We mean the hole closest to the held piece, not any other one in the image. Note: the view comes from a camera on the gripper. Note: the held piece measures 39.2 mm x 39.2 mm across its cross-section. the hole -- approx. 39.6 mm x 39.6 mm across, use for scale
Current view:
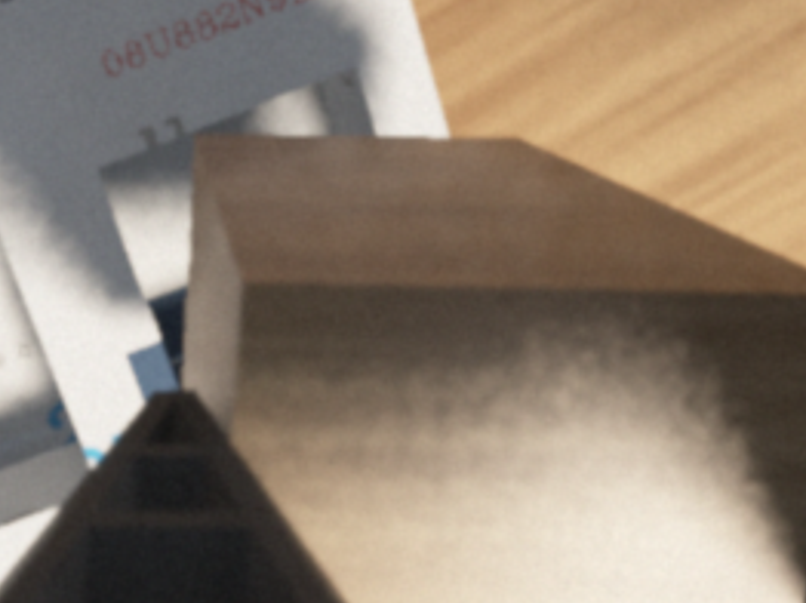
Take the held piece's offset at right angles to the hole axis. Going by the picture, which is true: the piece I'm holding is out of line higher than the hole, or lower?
lower

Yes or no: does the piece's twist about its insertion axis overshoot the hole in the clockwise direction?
Yes

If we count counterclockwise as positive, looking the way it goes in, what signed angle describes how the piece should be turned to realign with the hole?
21°

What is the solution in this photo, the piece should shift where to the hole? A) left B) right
A

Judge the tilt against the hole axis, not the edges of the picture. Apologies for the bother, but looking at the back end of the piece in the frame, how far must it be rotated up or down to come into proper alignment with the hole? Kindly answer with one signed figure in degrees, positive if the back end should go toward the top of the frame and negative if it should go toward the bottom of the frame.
+2°

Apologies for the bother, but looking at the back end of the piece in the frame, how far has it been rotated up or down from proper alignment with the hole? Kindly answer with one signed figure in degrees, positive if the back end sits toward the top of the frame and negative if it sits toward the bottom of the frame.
-2°

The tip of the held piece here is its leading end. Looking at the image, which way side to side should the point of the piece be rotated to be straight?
Left
